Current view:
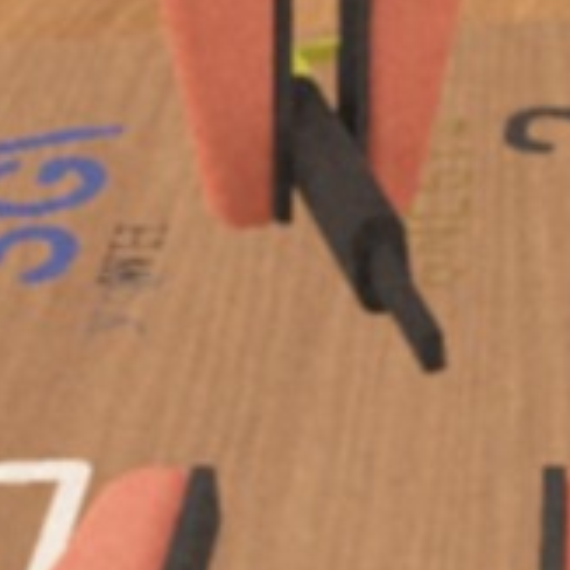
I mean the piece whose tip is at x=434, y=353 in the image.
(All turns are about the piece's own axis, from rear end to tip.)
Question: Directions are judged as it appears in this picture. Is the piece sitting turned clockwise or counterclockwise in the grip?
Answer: counterclockwise
